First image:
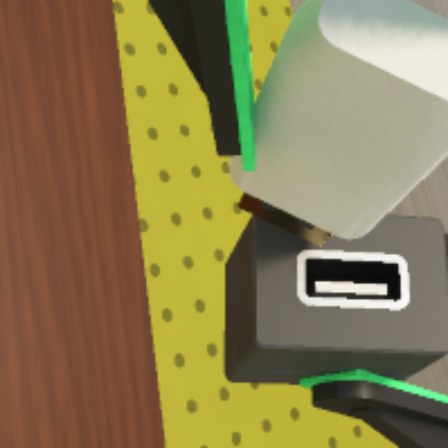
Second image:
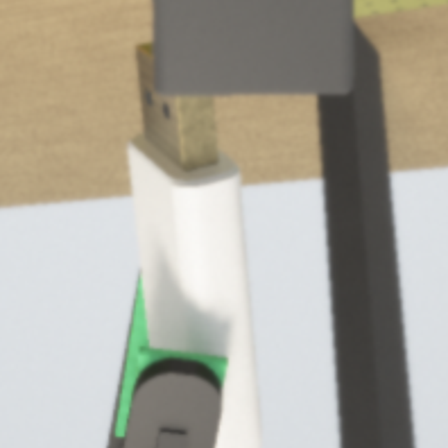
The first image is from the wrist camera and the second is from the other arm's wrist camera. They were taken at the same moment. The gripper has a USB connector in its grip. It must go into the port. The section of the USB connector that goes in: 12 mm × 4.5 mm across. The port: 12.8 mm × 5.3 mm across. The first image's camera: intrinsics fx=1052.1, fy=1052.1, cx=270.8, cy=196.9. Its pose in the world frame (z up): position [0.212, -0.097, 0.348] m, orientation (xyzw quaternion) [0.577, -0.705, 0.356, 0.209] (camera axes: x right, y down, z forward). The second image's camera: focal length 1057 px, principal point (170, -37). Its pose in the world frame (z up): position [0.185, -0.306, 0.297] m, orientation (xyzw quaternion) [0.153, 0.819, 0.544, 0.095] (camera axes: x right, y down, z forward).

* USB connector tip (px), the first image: (285, 212)
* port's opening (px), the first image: (353, 279)
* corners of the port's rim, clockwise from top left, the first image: (304, 257), (399, 262), (401, 301), (305, 297)
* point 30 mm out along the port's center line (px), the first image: (433, 196)
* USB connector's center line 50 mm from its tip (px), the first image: (397, 50)
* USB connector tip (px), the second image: (170, 52)
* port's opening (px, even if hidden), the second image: (246, 58)
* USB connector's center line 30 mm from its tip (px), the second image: (194, 292)
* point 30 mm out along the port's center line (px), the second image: (247, 323)
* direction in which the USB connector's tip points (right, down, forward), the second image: [-0.10, -0.97, -0.20]
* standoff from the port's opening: 2 mm
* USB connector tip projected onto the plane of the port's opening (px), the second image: (170, 38)
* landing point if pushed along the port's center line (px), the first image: (282, 216)
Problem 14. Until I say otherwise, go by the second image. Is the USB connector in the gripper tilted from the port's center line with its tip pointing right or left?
left
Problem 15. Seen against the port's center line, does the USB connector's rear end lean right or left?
right
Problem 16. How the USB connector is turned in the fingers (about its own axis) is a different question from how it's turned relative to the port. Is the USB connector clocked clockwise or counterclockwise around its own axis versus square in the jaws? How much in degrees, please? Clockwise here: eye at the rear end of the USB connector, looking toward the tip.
clockwise, 25 degrees
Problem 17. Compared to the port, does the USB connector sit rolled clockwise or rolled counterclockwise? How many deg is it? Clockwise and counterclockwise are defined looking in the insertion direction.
clockwise, 23 degrees
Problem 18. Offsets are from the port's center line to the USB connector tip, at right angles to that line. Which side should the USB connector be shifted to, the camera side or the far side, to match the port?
The camera side, 9 mm.
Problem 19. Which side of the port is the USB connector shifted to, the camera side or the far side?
The far side, 9 mm.
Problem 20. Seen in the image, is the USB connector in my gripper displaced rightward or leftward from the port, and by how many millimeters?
Leftward, 8 mm
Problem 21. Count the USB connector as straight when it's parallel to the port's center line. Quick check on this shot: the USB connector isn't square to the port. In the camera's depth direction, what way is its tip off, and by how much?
Toward the camera, 2°
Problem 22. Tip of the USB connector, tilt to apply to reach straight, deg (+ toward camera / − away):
-2°
